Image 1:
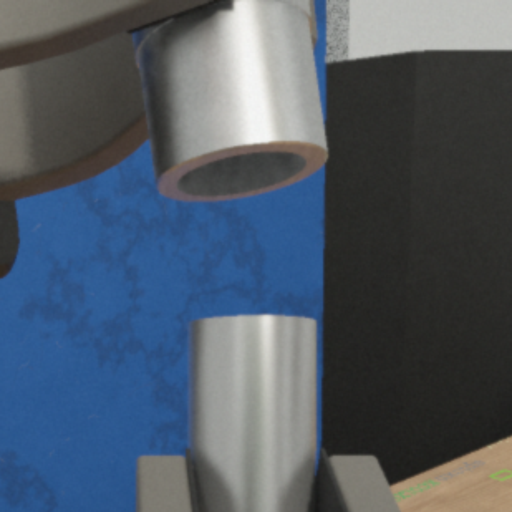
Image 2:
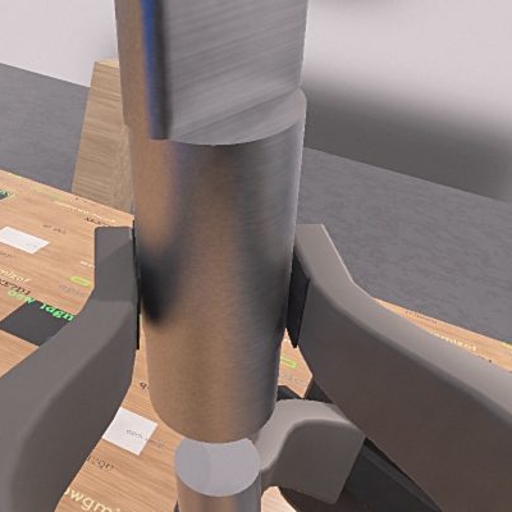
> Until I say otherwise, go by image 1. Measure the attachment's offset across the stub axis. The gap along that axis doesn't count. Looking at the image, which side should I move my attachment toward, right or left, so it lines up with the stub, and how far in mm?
Right, 1 mm
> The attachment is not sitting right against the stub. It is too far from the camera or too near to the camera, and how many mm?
Too far from the camera, by 1 mm.
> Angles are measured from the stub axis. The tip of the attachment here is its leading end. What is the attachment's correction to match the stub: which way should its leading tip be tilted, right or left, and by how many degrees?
Left, 8 degrees
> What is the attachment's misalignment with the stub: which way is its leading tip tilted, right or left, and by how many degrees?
Right, 8 degrees
